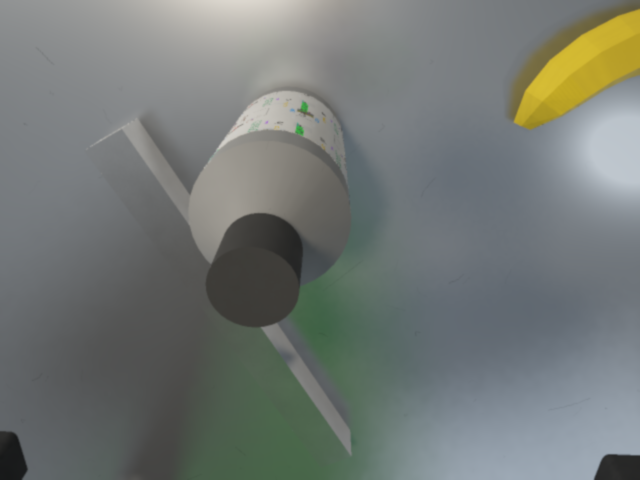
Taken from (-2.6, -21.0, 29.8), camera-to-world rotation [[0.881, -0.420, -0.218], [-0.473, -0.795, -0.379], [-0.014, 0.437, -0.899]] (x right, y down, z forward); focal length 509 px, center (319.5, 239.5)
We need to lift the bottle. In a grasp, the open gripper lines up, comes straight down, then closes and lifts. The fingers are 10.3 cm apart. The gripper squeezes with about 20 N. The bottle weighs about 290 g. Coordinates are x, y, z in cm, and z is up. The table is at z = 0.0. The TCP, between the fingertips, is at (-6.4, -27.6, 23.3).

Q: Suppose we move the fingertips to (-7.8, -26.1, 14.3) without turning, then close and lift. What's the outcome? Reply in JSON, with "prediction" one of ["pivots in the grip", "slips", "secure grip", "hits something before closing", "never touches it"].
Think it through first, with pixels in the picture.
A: Open fingertips: (106, 217) and (416, 229)
Their height above the table: 14.3 cm
Way in: clear.
The fingers overlap it by 2.4 cm from their tips.
Width at the pads: 2.4 cm
Once gripped, the pads press on it about 25° from head-on.
Weight: about 290 g
Center of mass: (280, 179), 1.1 cm horizontally from the middle of where it's gripped
The pads can hold that.
Answer: {"prediction": "secure grip"}

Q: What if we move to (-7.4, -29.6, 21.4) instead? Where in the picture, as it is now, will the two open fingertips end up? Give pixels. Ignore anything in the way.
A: (96, 457) and (539, 473)

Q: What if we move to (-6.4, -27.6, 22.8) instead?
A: (37, 431) and (582, 452)
